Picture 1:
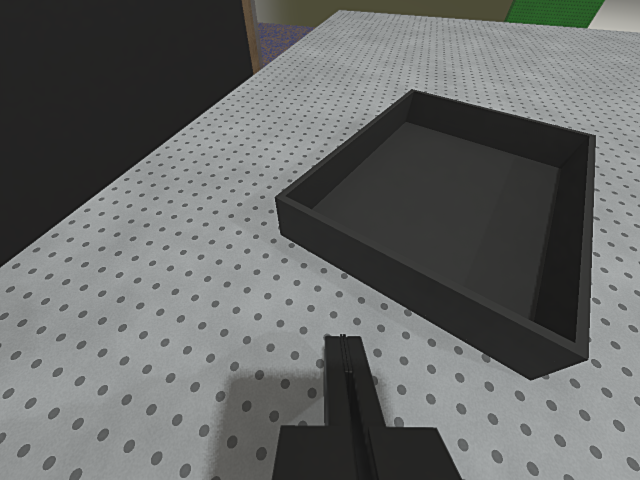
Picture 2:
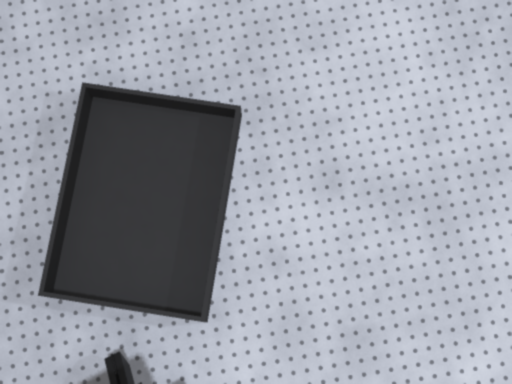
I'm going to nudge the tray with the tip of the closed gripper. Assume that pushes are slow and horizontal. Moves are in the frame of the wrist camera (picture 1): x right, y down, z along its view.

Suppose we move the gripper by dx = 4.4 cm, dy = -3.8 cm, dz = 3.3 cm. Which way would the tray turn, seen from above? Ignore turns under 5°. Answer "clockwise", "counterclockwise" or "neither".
neither
